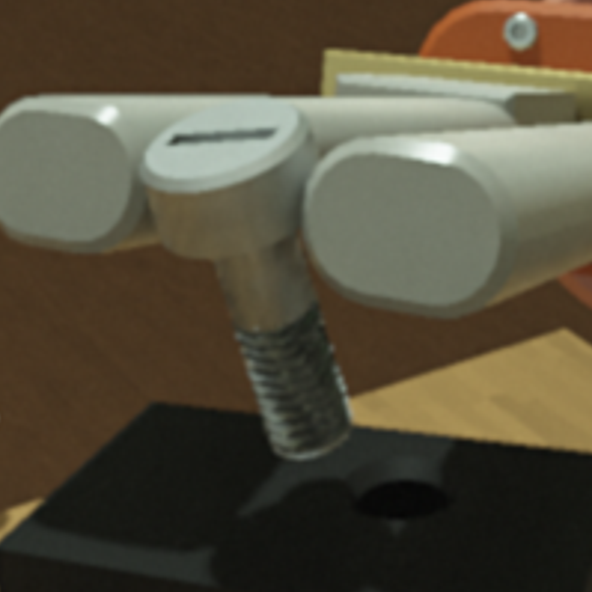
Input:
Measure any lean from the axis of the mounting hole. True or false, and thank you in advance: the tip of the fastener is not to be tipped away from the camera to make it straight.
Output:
True
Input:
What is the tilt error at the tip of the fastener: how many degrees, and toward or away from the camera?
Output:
11° away from the camera
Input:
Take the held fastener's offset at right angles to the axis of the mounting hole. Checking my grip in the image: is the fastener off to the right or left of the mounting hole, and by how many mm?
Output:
Left, 6 mm
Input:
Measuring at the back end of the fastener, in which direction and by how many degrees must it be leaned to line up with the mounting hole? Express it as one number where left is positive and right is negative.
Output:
-10°
